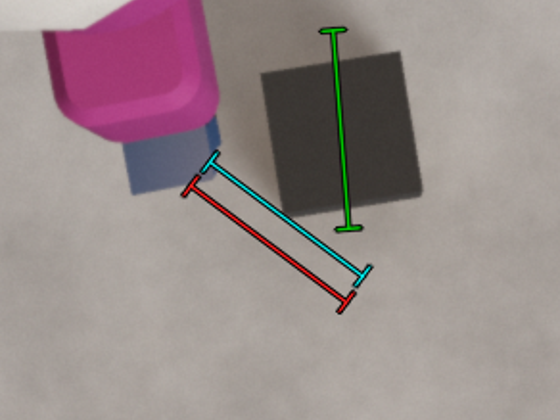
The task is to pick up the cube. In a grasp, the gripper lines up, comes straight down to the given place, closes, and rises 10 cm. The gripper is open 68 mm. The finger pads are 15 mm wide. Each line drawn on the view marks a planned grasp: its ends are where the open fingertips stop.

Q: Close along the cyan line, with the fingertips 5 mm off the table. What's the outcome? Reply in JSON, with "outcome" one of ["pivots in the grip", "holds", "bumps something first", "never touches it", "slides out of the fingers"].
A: {"outcome": "slides out of the fingers"}
